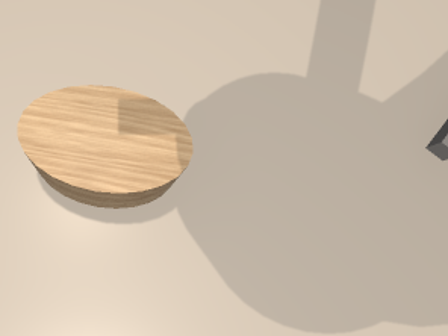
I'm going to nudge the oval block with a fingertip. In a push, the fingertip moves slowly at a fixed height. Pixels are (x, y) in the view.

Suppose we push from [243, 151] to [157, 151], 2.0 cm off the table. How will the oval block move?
It slides along with almost no turn.
